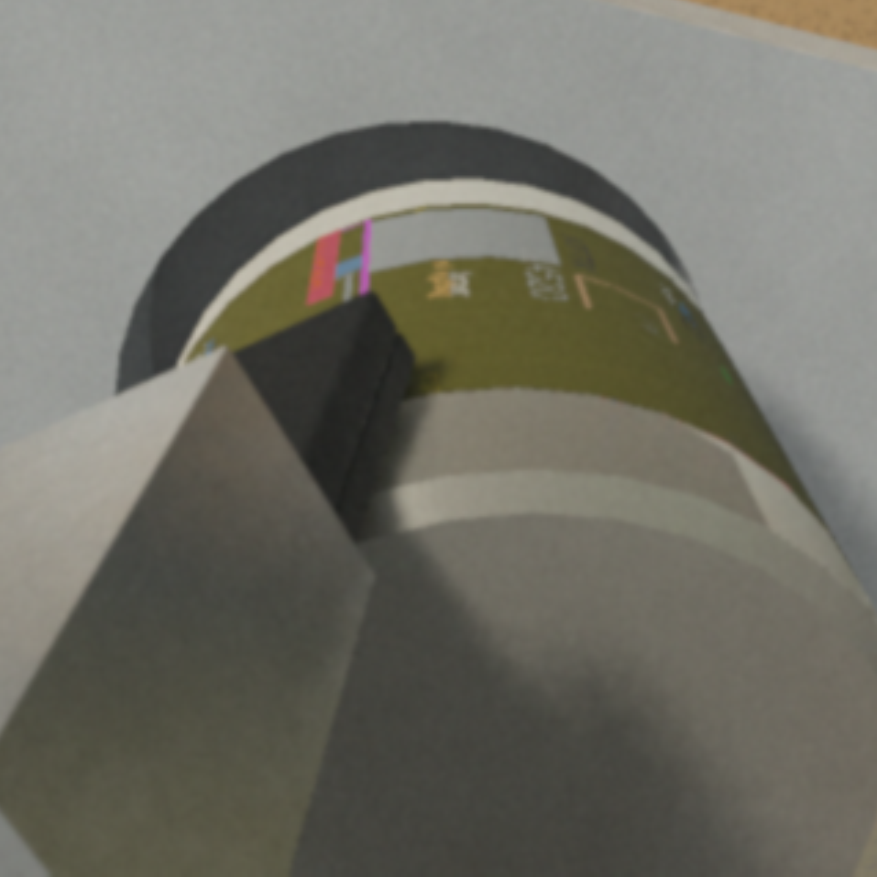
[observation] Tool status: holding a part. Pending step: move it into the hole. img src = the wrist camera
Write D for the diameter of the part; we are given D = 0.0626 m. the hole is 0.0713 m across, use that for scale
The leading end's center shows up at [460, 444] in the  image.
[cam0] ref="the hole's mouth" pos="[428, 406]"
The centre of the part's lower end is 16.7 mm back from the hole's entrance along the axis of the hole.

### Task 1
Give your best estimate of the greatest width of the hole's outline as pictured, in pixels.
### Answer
601 px

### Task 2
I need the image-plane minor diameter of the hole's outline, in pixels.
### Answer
544 px

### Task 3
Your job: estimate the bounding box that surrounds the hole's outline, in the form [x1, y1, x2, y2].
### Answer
[114, 122, 712, 669]

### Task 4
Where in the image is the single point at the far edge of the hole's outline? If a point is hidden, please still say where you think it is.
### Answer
[450, 665]

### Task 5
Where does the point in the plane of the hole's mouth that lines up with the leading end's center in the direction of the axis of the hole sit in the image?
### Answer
[454, 392]

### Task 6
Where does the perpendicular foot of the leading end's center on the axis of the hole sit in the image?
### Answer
[431, 460]

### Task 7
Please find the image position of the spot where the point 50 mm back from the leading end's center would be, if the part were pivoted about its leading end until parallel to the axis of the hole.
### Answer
[484, 673]

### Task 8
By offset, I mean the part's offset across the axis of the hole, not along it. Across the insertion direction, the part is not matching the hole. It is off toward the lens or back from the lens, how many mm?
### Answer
Toward the lens, 1.4 mm.

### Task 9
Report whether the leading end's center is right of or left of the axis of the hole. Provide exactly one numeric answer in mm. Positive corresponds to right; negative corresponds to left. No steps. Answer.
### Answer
3.3
